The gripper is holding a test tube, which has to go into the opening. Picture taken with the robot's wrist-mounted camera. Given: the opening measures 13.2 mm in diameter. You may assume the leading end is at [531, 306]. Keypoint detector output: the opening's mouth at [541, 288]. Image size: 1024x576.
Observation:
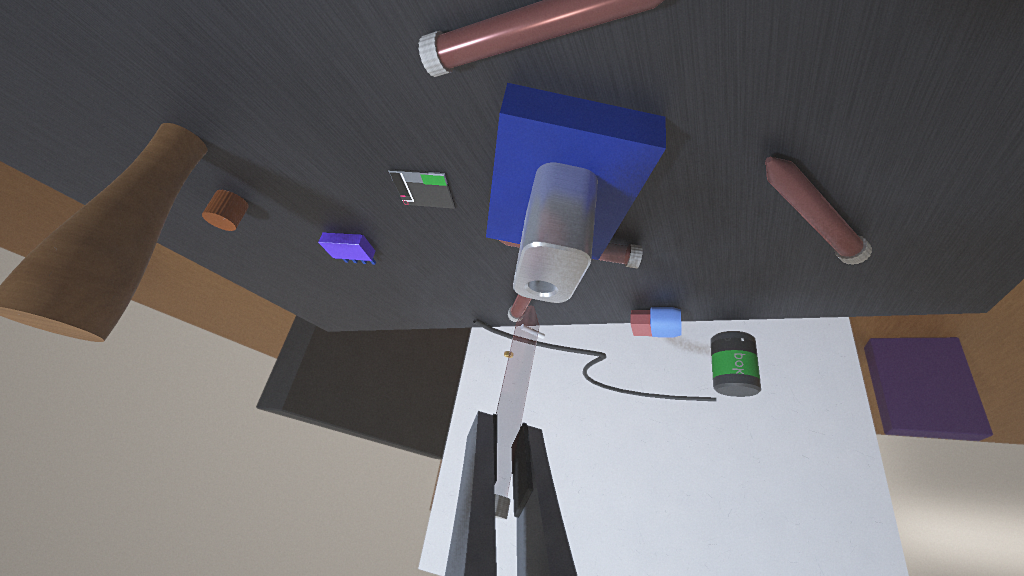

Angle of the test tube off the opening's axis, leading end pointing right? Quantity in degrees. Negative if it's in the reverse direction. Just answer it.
2

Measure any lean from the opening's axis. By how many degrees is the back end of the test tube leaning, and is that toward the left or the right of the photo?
2°, toward the left.

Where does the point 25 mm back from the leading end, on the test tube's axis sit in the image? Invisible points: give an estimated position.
[522, 352]

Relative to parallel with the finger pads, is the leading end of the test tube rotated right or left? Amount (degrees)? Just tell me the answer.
0°

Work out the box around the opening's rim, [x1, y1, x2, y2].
[527, 282, 555, 295]

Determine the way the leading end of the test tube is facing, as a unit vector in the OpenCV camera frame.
[0.20, -0.83, 0.52]

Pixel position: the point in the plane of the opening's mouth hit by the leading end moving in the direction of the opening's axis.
[532, 298]

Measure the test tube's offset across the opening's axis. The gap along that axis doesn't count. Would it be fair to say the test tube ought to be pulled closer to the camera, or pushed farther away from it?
pulled

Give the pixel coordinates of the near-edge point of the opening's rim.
[542, 282]

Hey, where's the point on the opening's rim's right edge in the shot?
[555, 290]
